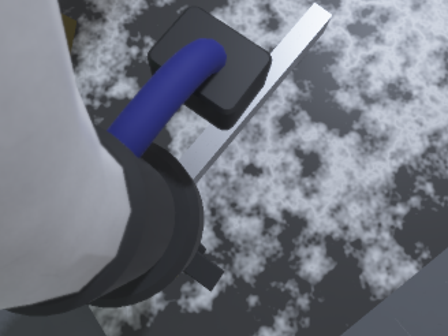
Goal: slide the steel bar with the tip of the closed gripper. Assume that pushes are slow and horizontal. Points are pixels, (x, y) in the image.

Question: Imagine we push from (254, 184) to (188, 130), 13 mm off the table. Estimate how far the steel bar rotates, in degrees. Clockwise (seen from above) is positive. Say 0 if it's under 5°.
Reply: 24
